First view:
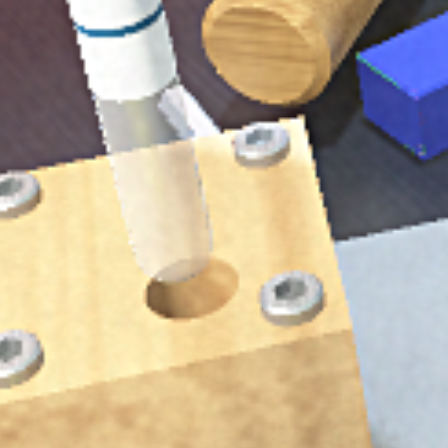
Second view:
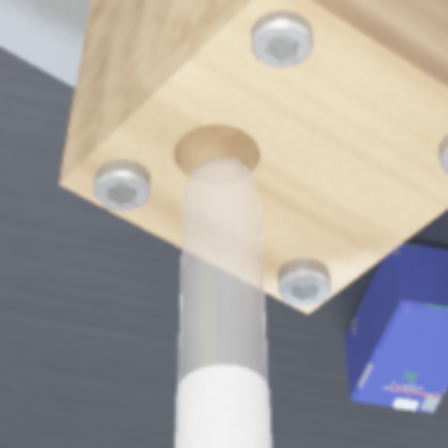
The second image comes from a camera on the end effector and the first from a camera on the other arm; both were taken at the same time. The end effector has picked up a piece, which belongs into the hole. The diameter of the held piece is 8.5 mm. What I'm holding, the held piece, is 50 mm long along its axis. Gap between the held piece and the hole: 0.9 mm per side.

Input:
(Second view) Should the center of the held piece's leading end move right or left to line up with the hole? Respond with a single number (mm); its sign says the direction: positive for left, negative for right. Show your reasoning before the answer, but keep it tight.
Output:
Leading end at [221, 167], hole at [216, 155]
Gap along the axis ≈ 2.3 mm
Pushed straight in, it lands at [221, 151]
Its miss has a component of 4.5 px right
Scale that way ≈ 8.47 px/mm
Offset = 4.5 / 8.47 = 0.5 mm
Final answer: 0.5
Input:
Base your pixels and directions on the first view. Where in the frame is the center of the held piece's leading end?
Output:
[180, 273]
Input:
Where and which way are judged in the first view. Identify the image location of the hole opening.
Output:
[192, 287]
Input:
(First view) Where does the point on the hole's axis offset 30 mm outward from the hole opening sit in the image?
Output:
[138, 52]
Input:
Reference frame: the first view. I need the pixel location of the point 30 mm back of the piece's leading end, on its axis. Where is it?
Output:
[123, 33]
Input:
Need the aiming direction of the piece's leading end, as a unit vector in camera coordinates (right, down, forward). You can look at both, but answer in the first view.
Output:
[0.10, 0.84, 0.53]
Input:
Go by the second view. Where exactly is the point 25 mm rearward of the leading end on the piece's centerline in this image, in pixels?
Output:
[223, 392]
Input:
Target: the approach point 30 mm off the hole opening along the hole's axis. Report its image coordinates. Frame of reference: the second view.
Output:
[214, 427]
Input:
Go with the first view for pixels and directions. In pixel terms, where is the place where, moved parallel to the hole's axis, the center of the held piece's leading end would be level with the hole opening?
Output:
[184, 289]
